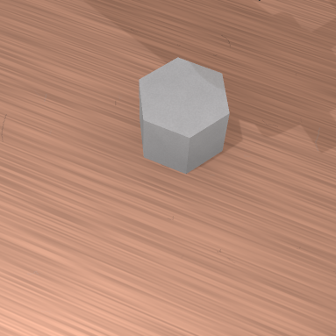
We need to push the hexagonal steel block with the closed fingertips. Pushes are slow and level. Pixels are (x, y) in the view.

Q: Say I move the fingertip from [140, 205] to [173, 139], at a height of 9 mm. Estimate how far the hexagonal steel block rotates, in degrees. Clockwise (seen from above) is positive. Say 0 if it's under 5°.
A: 0
